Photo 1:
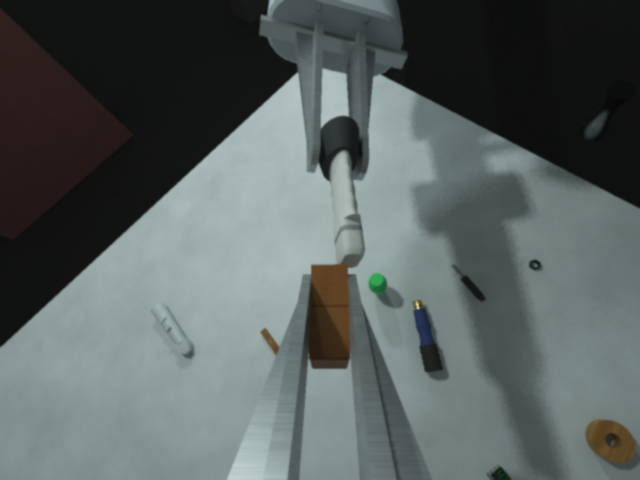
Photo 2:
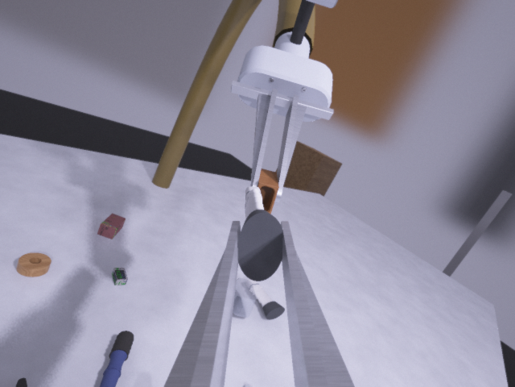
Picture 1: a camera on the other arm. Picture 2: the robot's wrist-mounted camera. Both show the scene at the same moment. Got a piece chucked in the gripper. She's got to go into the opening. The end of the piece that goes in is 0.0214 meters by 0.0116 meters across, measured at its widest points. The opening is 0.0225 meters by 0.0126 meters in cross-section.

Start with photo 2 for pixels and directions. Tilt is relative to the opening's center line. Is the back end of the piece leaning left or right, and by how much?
Right, 5°
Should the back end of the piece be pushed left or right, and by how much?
Left, 5°
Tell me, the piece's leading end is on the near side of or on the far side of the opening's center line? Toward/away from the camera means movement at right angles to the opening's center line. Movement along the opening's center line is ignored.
Near side
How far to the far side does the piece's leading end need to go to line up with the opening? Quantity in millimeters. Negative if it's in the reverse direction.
4
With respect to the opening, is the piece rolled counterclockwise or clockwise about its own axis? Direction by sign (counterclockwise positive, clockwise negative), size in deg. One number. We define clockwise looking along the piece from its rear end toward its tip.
11
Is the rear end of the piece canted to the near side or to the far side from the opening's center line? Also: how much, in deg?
Near side, 1°
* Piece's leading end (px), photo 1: (351, 261)
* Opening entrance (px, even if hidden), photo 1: (329, 275)
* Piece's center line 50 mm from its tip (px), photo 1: (341, 180)
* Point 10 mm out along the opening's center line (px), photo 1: (329, 257)
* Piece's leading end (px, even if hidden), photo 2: (252, 197)
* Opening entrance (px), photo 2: (264, 199)
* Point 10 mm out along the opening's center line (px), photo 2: (264, 204)
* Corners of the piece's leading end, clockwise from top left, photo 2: (246, 186), (258, 187), (257, 208), (245, 208)
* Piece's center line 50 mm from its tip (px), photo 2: (256, 225)
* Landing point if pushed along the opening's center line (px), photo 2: (252, 194)
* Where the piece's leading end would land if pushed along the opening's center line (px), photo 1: (351, 273)
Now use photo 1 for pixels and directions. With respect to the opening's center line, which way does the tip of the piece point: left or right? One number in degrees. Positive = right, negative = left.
5
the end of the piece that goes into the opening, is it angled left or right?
right
